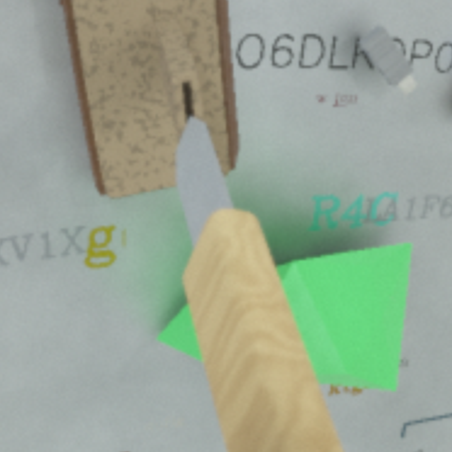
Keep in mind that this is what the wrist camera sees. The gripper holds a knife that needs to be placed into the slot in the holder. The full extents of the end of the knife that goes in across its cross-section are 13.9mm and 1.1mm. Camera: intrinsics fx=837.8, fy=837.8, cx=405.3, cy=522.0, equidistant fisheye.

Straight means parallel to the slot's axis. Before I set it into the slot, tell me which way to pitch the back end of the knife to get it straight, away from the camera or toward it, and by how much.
Toward the camera by 9°
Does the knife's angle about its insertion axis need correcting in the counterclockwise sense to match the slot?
Yes.
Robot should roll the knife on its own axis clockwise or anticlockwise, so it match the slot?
anticlockwise
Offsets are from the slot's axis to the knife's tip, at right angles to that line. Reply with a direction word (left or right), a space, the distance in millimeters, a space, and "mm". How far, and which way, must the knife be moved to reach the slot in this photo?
right 2.2 mm
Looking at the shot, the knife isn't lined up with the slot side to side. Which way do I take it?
Right
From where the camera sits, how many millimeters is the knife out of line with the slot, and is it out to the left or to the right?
2.2 mm, to the left
